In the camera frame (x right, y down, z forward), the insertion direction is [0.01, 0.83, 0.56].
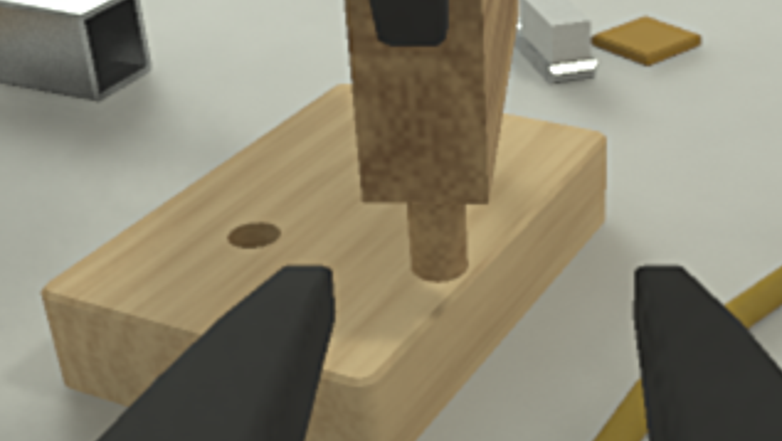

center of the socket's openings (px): [334, 172]
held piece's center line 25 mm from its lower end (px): [448, 35]
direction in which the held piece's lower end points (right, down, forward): [0.01, 0.83, 0.56]
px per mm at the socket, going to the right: 6.1
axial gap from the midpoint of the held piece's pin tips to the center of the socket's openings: 6 mm
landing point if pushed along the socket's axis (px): [457, 224]
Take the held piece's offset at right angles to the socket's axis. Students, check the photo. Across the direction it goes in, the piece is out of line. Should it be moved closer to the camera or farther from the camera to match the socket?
Farther
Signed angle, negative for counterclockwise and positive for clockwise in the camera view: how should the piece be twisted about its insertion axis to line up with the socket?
22°
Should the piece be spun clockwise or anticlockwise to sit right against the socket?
clockwise
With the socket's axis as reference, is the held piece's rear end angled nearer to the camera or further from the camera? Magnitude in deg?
0 deg
